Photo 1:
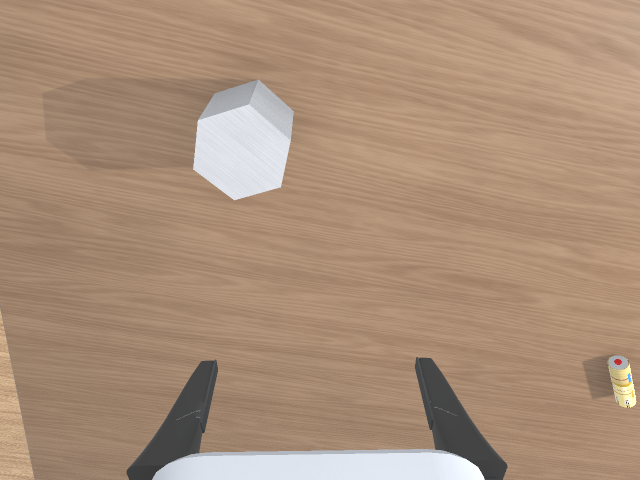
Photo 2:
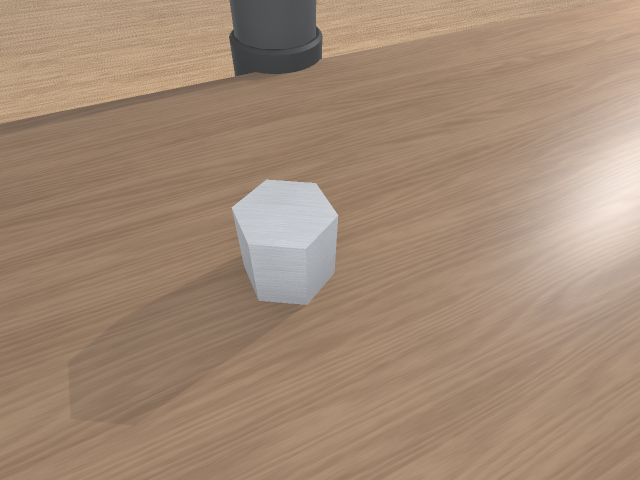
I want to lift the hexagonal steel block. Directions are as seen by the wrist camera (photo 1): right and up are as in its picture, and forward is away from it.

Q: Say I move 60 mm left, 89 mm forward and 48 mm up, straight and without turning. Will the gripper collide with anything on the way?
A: No.

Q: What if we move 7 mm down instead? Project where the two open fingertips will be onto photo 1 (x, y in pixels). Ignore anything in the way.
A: (217, 384) and (415, 381)

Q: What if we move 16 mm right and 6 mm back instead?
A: (263, 369) and (469, 366)

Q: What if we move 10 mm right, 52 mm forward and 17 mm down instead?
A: (266, 370) and (414, 368)

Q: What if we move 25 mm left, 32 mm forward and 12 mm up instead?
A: (173, 313) and (337, 311)

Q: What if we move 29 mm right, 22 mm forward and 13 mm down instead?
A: (307, 382) and (480, 380)

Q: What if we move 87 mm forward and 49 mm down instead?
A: (254, 413) and (381, 411)

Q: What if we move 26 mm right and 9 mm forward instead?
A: (296, 357) and (483, 355)

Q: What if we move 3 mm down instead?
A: (216, 374) and (414, 371)
